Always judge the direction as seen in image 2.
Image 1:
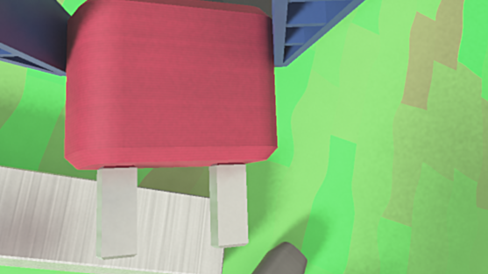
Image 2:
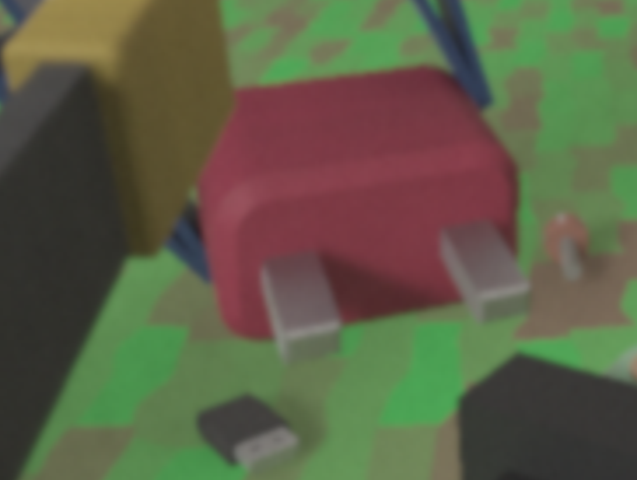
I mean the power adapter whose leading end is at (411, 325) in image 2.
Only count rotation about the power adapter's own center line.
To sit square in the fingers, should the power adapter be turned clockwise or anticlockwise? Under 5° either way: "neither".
anticlockwise
